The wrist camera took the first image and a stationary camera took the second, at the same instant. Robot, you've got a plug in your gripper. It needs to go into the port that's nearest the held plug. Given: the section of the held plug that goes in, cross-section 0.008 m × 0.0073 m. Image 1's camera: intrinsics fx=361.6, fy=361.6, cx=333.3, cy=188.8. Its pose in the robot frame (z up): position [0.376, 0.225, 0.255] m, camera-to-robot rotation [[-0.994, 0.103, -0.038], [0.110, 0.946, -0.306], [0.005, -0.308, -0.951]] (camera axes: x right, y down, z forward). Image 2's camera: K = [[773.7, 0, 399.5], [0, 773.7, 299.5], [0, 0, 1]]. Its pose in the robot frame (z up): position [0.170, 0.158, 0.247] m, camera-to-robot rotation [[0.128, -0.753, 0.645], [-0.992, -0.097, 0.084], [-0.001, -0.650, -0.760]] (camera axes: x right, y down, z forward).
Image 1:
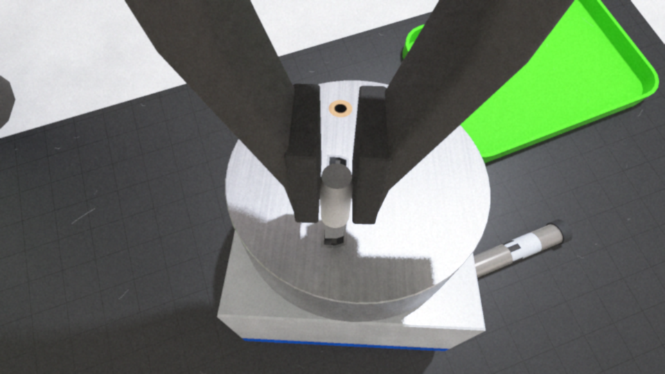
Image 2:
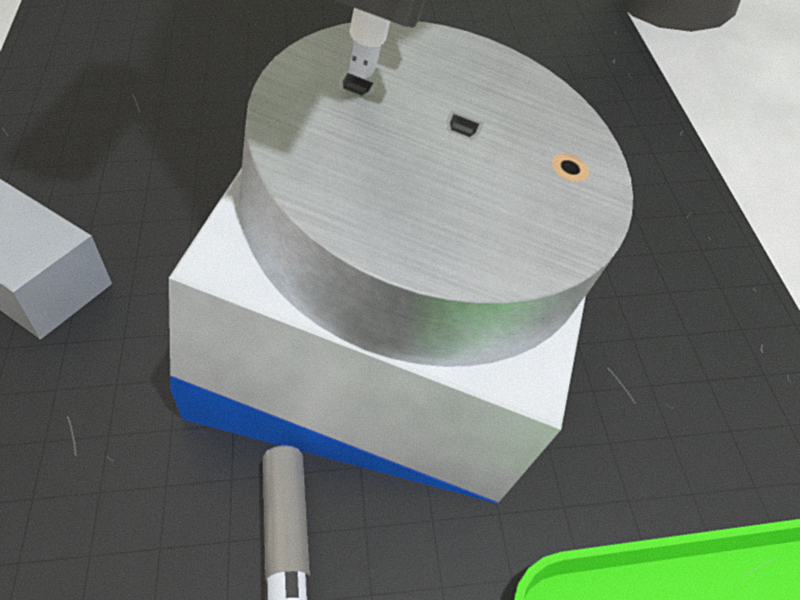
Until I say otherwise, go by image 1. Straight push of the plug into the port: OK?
Yes. It's lined up and straight, so slide it straight in.
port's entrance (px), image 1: (334, 235)
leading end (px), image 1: (334, 229)
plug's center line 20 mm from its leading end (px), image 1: (335, 204)
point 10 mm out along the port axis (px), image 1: (334, 224)
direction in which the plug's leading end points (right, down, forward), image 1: [-0.02, 0.52, 0.85]
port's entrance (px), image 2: (356, 85)
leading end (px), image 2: (360, 69)
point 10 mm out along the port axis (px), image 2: (362, 58)
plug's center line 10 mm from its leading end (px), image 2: (366, 41)
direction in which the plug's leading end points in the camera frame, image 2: [-0.22, 0.58, 0.78]
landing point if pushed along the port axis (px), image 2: (356, 85)
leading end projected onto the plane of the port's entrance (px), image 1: (334, 235)
